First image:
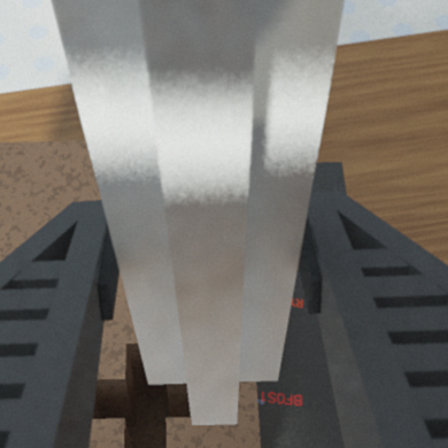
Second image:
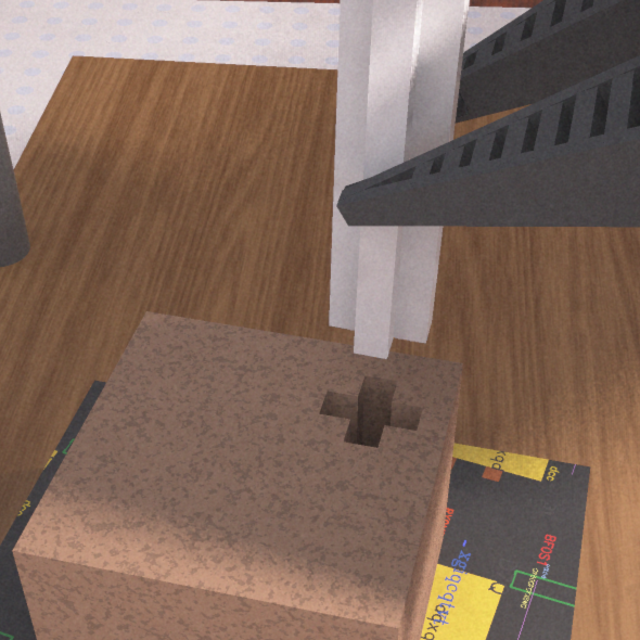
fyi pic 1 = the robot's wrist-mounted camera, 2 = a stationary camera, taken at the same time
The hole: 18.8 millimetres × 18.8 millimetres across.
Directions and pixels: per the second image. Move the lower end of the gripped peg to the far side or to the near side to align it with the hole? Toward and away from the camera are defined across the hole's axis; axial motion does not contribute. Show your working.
The second image: lower end at (380, 328), hole at (371, 410)
The first image: lower end at (212, 364), hole at (145, 398)
Let g be the gap along the axis, d the offset away from the second image's camera, and s the offset to the right in the second image
s ≈ 1.0 mm
In the second image it looks 15.6 mm out along the axis: 0.72 g + 0.69 d = 15.6
In the first image it looks 10.5 mm across the axis (right is positive): 1.0 d = 10.5
Solving: g = 11.6 mm, d = 10.5 mm
Answer: Near side

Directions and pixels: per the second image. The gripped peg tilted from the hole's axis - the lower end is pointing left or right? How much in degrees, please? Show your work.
Lower end at (380, 328)
50 mm back along its center line: (398, 92)
If it were straight, that would be at (392, 87)
The difference has a component of 6.3 px right
At about 6.29 px/mm, that's 6.3 / 6.29 = 1.0 mm
Its rear end leans asin(1.0 / 50) = 1° that way, so its lower end points left
Answer: Left, 1 degree

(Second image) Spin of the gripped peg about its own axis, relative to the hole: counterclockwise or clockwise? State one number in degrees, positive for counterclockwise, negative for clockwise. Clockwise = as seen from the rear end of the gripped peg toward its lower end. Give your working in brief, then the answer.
Across its lower end, its midline runs from (338, 320) to (422, 336)
Matched to the hole, that would run from (338, 320) to (422, 336)
So it's rolled about 0°
Answer: 0

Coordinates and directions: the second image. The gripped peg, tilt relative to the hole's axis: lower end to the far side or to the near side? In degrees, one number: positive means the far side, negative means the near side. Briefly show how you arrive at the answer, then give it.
Lower end at (380, 328)
50 mm back along its center line: (398, 92)
If it were straight, that would be at (392, 87)
The difference has a component of 4.7 px to the near side
At about 3.12 px/mm, that's 4.7 / 3.12 = 1.5 mm
Its rear end leans asin(1.5 / 50) = 2° that way, so its lower end points to the far side
Answer: 2
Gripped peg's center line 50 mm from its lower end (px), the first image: (205, 180)
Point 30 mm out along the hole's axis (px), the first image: (131, 319)
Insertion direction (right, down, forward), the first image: [0.03, 0.51, 0.86]
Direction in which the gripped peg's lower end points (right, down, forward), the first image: [0.06, 0.49, 0.87]
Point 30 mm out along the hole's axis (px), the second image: (376, 284)
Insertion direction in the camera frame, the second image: [-0.01, 0.72, 0.70]
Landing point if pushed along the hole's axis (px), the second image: (377, 373)
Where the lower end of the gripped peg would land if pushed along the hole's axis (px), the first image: (211, 391)

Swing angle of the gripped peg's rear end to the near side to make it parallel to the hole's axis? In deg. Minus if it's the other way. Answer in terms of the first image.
-1

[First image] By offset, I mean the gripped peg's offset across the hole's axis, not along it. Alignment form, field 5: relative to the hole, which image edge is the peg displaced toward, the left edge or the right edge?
Right edge
